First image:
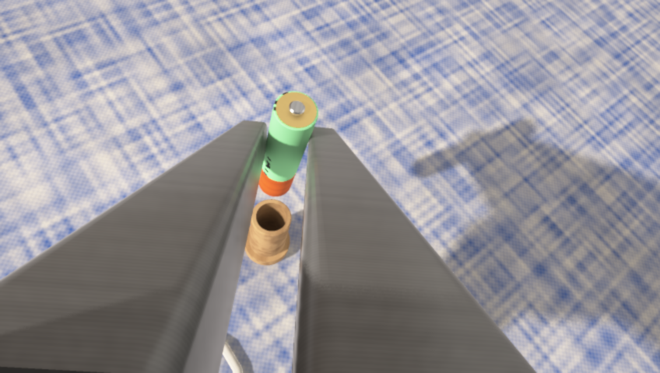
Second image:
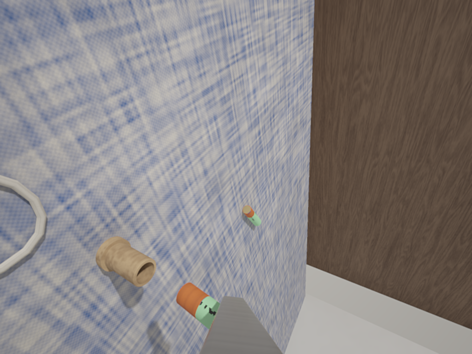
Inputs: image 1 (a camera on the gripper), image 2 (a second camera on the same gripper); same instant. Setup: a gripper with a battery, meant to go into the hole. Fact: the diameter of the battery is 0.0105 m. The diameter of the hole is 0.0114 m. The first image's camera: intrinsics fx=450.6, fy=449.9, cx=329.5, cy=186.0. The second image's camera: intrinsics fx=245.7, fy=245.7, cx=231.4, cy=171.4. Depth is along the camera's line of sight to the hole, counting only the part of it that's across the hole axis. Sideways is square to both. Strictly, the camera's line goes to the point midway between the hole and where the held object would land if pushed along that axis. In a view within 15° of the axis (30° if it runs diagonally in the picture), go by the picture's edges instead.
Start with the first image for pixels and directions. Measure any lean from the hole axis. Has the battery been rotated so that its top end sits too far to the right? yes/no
yes
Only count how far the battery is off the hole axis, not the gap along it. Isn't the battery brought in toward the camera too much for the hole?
No
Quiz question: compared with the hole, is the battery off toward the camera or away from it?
Away from it
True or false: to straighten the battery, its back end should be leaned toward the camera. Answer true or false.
false
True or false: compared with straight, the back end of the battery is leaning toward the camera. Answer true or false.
true
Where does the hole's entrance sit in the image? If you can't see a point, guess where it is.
(271, 216)
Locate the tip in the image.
(274, 181)
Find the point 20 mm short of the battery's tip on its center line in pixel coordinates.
(283, 154)
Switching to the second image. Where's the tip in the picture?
(184, 292)
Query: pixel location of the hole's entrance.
(145, 272)
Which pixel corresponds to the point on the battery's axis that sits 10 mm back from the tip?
(199, 304)
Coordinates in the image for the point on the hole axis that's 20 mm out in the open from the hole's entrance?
(173, 289)
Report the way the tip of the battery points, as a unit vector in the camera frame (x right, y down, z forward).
[-0.79, -0.24, 0.57]
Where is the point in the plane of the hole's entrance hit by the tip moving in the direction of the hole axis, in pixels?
(147, 270)
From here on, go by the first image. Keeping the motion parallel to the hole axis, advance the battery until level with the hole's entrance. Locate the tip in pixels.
(269, 213)
